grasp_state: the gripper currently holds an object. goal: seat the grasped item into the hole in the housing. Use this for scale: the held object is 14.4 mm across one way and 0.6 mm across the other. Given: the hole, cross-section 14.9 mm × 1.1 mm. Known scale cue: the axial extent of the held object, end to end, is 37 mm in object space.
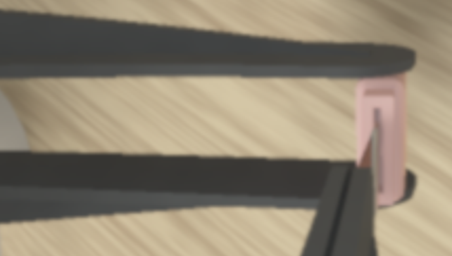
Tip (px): [377, 163]
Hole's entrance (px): [378, 151]
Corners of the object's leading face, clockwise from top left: [375, 122], [379, 122], [379, 203], [376, 203]
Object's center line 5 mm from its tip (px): [374, 172]
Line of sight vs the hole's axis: 17°
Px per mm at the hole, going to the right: 5.9
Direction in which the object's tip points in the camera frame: [0.10, -0.35, 0.93]
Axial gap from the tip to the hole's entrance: 0.3 mm
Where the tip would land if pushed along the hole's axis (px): [377, 162]
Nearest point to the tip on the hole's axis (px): [378, 151]

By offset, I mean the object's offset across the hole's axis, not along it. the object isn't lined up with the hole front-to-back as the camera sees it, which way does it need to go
forward, toward the camera

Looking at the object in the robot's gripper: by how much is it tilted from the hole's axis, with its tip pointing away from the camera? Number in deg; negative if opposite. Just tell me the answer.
1

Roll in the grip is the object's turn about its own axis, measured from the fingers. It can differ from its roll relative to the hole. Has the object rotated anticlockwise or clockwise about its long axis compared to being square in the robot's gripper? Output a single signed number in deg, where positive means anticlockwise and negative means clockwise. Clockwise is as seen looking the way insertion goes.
0
